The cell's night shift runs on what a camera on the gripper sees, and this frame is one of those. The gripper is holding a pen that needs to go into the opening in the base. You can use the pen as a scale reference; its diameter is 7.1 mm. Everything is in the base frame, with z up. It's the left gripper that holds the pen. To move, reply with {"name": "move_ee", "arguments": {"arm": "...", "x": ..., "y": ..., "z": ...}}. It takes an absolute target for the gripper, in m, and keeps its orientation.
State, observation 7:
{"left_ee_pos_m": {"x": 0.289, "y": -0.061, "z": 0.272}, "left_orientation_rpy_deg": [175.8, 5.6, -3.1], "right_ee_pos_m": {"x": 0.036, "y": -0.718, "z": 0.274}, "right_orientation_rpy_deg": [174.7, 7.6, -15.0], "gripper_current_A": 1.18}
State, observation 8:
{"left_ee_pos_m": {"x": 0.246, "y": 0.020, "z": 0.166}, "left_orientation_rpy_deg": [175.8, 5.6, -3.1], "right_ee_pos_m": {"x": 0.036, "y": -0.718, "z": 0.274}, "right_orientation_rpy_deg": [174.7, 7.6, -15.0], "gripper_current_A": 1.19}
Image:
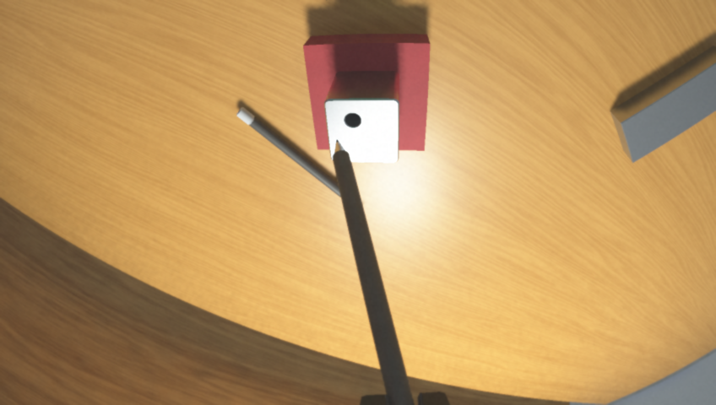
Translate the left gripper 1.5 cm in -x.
{"name": "move_ee", "arguments": {"arm": "left", "x": 0.231, "y": 0.020, "z": 0.166}}

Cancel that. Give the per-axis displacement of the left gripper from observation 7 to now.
{"x": -0.043, "y": 0.081, "z": -0.106}

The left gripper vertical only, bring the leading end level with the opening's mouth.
{"name": "move_ee", "arguments": {"arm": "left", "x": 0.246, "y": 0.020, "z": 0.147}}
